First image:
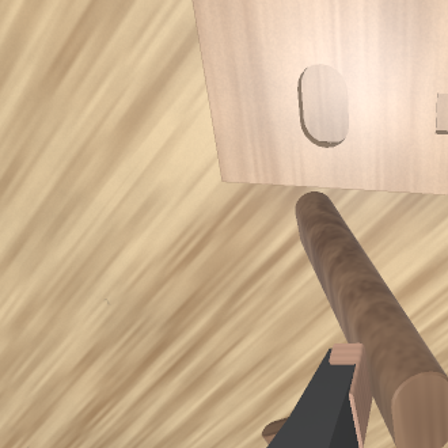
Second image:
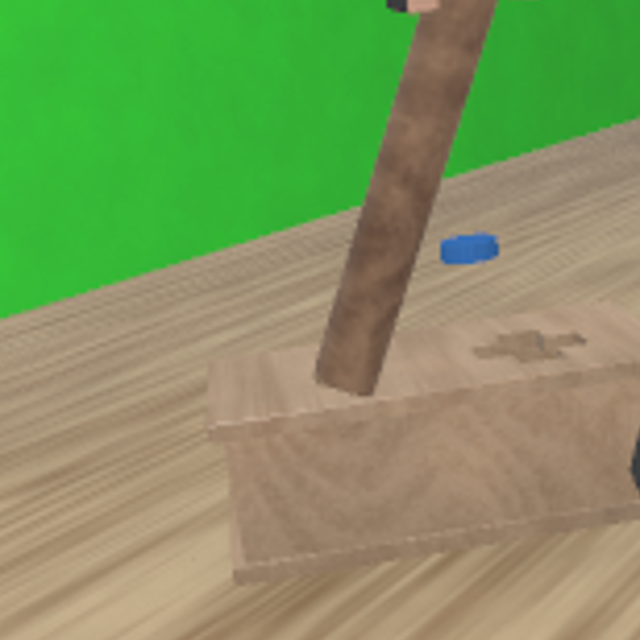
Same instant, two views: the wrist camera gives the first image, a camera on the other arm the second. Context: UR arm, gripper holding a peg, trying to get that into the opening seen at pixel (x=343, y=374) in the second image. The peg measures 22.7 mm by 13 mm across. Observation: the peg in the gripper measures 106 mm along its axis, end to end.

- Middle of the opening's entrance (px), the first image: (323, 107)
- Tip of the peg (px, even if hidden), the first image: (316, 222)
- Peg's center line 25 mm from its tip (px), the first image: (332, 252)
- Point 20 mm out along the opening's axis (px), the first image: (309, 122)
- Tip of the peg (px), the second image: (343, 381)
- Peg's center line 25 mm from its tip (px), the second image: (373, 282)
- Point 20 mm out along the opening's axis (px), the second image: (334, 303)
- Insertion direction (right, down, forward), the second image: [0.12, 0.94, 0.33]
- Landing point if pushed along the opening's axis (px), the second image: (348, 416)
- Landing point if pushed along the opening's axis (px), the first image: (321, 212)
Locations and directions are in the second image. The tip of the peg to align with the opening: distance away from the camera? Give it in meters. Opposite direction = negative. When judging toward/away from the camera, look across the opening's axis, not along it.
0.0365
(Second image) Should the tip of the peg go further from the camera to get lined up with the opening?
Yes
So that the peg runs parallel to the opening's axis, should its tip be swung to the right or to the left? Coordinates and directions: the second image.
Right
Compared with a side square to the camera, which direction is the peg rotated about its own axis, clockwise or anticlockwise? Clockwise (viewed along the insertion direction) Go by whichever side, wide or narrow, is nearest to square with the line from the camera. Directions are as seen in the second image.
Anticlockwise
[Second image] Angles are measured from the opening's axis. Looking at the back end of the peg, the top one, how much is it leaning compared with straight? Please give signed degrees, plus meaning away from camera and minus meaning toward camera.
+3°
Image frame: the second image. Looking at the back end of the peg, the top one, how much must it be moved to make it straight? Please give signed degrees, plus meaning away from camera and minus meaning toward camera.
-3°
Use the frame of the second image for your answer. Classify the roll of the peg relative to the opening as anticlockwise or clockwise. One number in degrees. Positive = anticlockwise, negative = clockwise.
5
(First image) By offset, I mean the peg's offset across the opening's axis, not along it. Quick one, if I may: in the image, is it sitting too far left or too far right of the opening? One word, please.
left
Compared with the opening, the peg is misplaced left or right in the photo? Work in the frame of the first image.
Left
